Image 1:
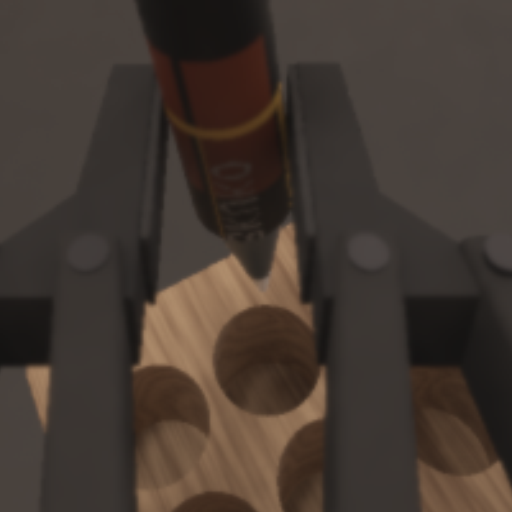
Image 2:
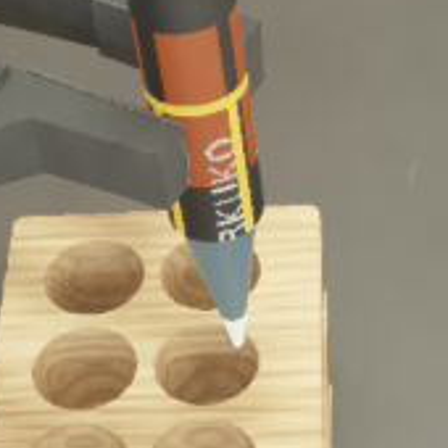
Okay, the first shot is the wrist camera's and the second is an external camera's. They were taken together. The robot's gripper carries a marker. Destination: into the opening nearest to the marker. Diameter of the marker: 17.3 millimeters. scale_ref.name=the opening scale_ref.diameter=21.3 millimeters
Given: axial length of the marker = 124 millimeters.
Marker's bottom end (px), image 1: (262, 287)
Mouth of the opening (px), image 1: (266, 357)
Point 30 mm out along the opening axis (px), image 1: (260, 274)
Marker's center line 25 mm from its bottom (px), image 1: (249, 221)
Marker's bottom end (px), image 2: (238, 342)
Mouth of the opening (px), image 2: (206, 363)
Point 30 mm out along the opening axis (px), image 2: (190, 262)
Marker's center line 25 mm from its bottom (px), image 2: (222, 247)
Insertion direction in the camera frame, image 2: [0.04, 0.64, 0.77]
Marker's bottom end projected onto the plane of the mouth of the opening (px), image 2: (243, 377)
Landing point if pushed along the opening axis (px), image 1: (264, 315)

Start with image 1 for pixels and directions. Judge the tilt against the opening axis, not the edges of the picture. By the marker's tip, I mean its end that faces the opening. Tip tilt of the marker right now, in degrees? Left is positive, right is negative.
-4°

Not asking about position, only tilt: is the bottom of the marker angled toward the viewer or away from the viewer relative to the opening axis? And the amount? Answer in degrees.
4° away

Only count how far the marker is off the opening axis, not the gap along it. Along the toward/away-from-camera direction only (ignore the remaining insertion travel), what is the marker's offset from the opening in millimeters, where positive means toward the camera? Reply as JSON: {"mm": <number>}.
{"mm": -8}
